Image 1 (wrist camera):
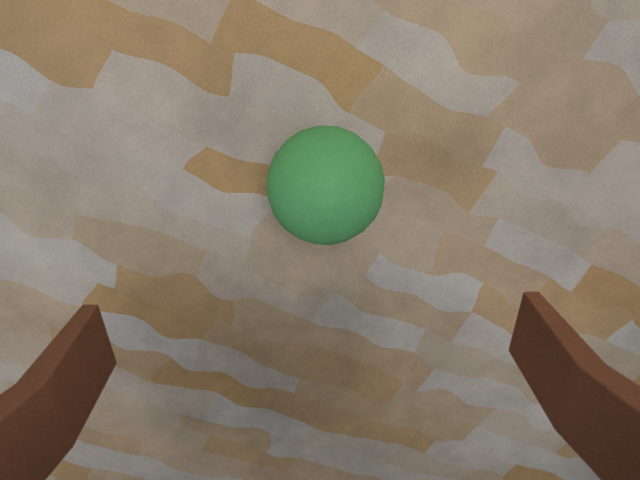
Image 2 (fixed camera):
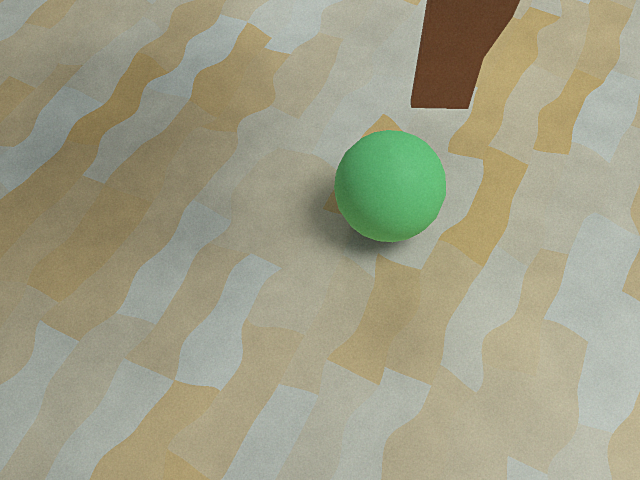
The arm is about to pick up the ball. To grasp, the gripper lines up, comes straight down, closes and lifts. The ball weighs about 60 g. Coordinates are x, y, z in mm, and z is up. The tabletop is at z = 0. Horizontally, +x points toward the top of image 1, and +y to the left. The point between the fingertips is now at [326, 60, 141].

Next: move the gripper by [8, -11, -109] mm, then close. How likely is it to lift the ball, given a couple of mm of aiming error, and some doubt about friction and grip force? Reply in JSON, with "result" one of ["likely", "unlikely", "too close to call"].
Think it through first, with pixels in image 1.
Open fingertips: [219, 164] and [443, 159]
Their height above the table: 32 mm
Way in: clear.
The fingers overlap it by 26 mm from their tips.
Width at the pads: 56 mm
Once gripped, the pads press on it about 15° from head-on.
Weight: about 60 g
Center of mass: [325, 186], 14 mm horizontally from the middle of where it's gripped
The pads can hold that.
Answer: {"result": "likely"}

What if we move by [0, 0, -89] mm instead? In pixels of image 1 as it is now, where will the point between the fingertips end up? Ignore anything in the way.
[310, 194]

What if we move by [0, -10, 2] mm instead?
[350, 332]

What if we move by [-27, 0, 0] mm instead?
[314, 400]

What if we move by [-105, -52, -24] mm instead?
[435, 479]

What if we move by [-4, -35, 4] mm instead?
[448, 347]

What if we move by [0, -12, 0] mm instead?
[359, 327]

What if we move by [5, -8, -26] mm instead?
[338, 260]

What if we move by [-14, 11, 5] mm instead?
[270, 384]
